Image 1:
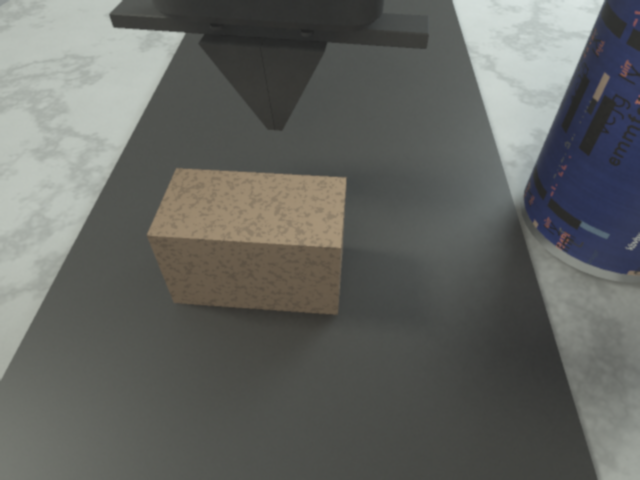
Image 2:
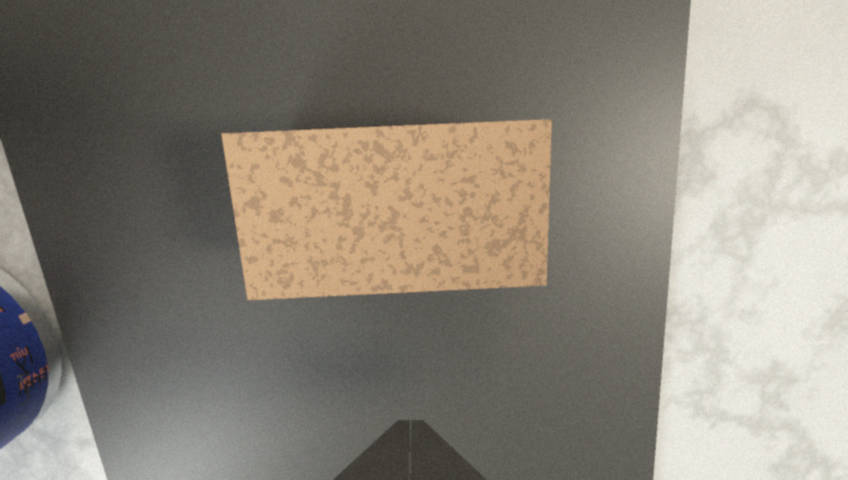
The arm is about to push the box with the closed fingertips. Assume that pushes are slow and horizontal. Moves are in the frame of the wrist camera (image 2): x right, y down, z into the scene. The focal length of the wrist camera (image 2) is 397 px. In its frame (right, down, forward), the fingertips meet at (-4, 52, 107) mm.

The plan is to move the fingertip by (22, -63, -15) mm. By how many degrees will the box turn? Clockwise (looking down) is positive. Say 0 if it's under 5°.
-38

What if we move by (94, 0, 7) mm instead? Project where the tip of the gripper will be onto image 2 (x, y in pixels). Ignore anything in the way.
(736, 420)
